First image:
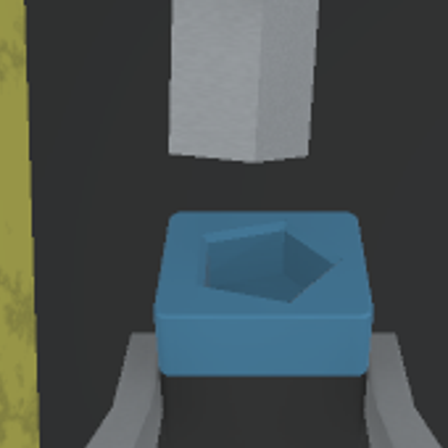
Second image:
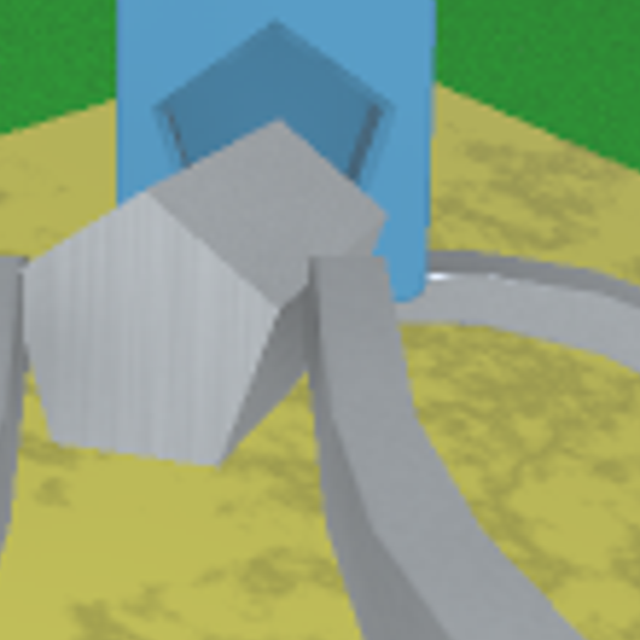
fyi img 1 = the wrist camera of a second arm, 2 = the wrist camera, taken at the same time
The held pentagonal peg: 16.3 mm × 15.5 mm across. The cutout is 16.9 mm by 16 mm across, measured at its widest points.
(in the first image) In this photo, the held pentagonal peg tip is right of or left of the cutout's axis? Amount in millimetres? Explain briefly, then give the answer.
Tip at (234, 151), cutout at (263, 258)
Gap along the axis ≈ 14.2 mm
Pushed straight in, it lands at (236, 255)
Its miss has a component of 27.2 px left
Scale that way ≈ 8.0 px/mm
Offset = 27.2 / 8.0 = 3.4 mm
Answer: left, 3.4 mm
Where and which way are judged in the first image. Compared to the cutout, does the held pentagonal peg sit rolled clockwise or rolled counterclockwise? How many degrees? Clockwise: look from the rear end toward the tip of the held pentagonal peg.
clockwise, 2°
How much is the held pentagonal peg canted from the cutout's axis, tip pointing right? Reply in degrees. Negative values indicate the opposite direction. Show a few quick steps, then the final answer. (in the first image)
Tip at (234, 151)
10 mm back along its center line: (238, 61)
If it were straight, that would be at (232, 67)
The difference has a component of 5.6 px right
At about 9.02 px/mm, that's 5.6 / 9.02 = 0.6 mm
Its rear end leans asin(0.6 / 10) = 3° that way, so its tip points left
Answer: -3
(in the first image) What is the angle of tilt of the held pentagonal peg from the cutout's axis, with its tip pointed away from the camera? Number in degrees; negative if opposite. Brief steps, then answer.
If it were straight, the held pentagonal peg would be seen about 64° from end-on
It's seen about 83° from end-on
Its rear end leans 83 - 64 = 19° away from the camera, so its tip points toward the camera
Answer: -19
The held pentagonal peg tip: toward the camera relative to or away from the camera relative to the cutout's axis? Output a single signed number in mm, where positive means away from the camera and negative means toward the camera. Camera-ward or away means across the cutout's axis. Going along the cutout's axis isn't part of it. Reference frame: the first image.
0.9
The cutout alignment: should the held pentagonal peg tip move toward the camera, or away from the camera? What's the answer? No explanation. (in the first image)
toward
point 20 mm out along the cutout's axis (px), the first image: (263, 106)
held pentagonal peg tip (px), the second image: (272, 238)
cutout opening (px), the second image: (274, 146)
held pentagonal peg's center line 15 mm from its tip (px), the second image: (209, 285)
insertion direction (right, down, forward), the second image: [0.00, -0.23, 0.97]
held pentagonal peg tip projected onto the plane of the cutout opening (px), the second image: (262, 189)
